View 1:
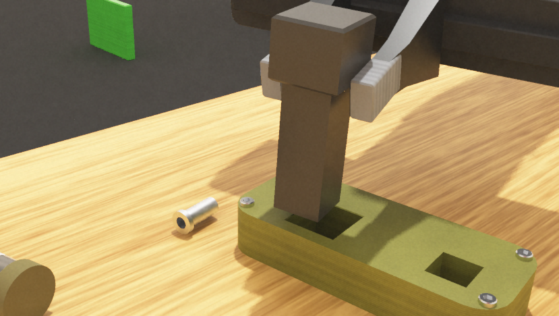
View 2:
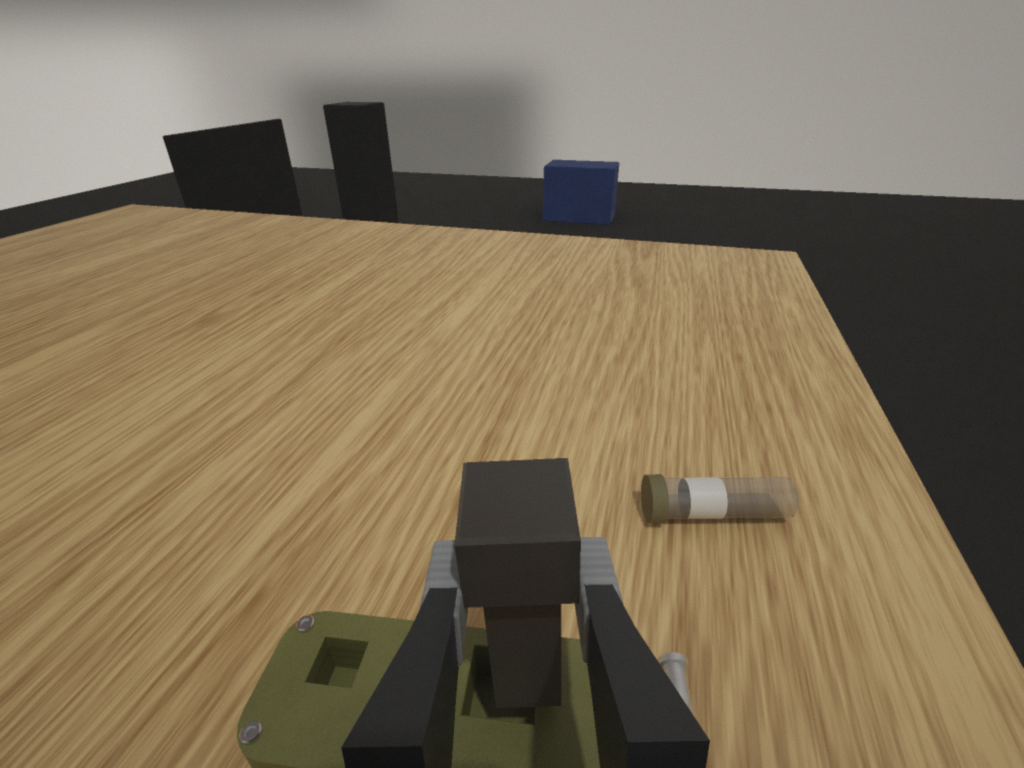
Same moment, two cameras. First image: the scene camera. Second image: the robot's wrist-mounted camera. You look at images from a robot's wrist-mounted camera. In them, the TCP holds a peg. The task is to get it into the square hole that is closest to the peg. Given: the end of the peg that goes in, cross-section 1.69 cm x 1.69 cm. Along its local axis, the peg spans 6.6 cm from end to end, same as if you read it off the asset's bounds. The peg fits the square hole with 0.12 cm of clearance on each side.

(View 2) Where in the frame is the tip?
(527, 674)

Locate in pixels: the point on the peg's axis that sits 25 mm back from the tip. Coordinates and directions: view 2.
(524, 617)

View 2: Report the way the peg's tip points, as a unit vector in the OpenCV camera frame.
[0.05, 0.85, 0.53]

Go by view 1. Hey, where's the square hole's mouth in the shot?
(324, 218)

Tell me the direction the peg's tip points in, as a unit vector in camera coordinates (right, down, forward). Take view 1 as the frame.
[-0.07, 0.89, 0.45]

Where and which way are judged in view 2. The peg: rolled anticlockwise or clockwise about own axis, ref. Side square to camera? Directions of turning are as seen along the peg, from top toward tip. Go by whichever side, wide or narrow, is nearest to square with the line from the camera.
Clockwise

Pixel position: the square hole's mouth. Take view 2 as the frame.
(502, 681)

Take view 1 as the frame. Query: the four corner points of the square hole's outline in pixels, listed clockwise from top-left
(285, 219), (317, 198), (363, 216), (332, 239)

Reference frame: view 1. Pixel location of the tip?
(307, 204)

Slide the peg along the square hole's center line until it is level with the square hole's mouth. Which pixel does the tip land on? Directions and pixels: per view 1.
(306, 212)

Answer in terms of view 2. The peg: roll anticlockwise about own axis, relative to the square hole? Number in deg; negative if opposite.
+8

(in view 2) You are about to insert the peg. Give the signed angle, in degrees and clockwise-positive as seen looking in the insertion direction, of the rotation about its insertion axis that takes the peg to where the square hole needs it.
+8°

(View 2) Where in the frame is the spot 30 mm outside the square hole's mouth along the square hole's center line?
(500, 615)

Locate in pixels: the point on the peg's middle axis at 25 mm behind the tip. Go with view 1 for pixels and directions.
(313, 138)

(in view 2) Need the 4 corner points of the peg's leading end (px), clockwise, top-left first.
(497, 645), (556, 643), (561, 705), (496, 708)

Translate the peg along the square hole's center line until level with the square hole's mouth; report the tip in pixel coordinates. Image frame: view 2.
(527, 680)

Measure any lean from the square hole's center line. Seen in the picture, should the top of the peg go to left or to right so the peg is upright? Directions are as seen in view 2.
right

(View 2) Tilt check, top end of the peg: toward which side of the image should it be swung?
Right

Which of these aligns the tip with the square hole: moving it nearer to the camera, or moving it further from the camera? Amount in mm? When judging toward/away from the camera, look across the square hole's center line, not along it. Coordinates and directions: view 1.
2.8 mm nearer

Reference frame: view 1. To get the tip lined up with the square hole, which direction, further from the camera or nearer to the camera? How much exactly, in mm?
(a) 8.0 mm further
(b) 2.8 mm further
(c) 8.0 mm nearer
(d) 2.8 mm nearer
d
